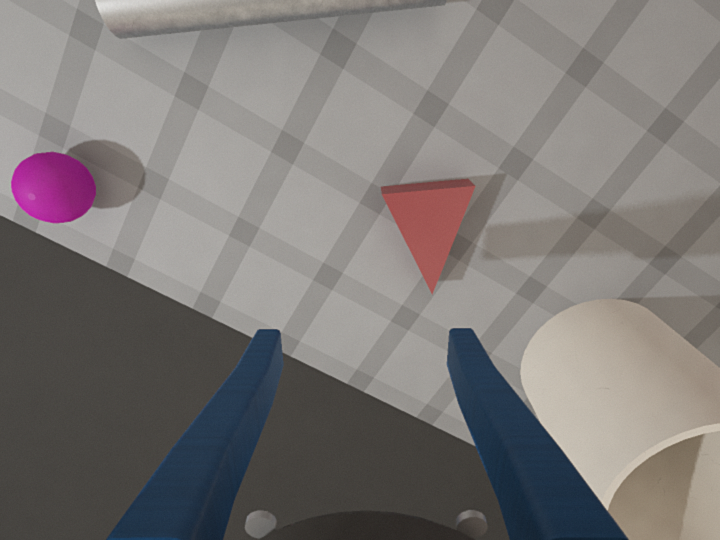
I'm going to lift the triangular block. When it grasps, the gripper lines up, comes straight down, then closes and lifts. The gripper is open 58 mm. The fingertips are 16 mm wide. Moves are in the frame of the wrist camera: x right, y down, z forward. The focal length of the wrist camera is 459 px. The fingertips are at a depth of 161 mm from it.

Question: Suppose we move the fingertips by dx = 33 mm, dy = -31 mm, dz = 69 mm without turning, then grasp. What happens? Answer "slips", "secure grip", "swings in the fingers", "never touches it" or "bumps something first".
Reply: secure grip
